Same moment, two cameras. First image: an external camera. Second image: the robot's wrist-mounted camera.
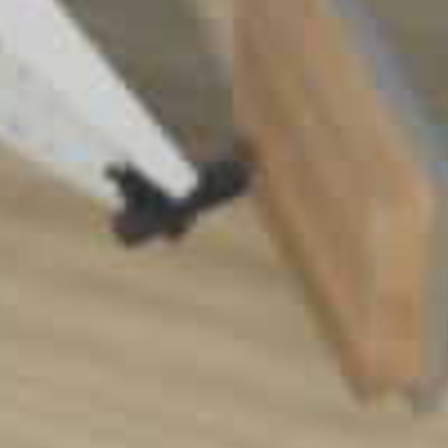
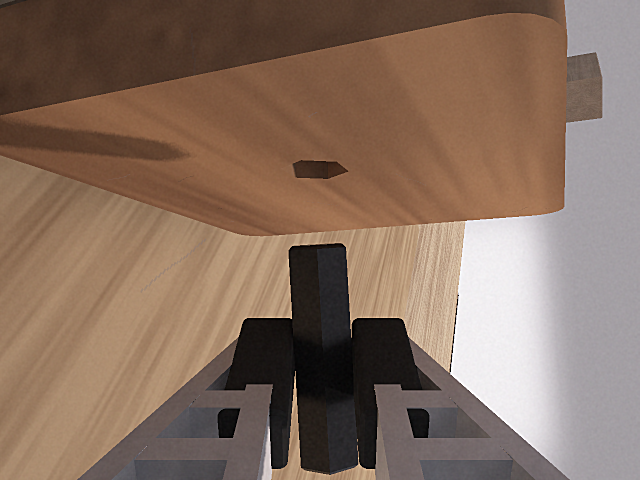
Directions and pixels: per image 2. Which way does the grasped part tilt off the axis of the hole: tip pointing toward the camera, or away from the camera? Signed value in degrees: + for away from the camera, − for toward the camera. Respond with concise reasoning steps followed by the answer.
If it were straight, the grasped part would be seen about 80° from end-on
It's seen about 91° from end-on
Its tail end leans 91 - 80 = 11° away from the camera, so its tip points toward the camera
Answer: -11

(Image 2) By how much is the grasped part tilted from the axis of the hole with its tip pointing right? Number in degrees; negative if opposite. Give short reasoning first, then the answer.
Tip at [317, 244]
30 mm back along its center line: [329, 458]
If it were straight, that would be at [316, 471]
The difference has a component of 13.3 px right
At about 7.4 px/mm, that's 13.3 / 7.4 = 1.8 mm
Its tail end leans asin(1.8 / 30) = 3° that way, so its tip points left
Answer: -3

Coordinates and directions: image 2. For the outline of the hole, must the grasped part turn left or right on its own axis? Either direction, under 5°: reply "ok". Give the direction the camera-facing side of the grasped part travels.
Left
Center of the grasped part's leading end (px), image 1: [240, 172]
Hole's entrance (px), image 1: [287, 159]
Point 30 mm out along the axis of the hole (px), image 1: [156, 197]
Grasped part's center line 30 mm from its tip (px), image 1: [120, 231]
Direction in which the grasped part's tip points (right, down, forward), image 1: [0.86, -0.38, 0.33]
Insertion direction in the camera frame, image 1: [0.94, -0.25, 0.22]
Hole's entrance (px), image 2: [315, 170]
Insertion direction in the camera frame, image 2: [0.00, -0.98, 0.18]
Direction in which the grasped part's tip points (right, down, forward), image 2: [-0.06, -1.00, 0.00]
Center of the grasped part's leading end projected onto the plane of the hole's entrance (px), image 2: [317, 170]
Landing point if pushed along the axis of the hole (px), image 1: [287, 159]

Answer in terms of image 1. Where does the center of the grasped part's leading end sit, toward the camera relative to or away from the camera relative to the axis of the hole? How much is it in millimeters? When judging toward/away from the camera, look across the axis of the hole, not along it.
Toward, 0.3 mm

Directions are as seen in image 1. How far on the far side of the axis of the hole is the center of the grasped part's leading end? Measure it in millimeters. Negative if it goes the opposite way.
-0.3
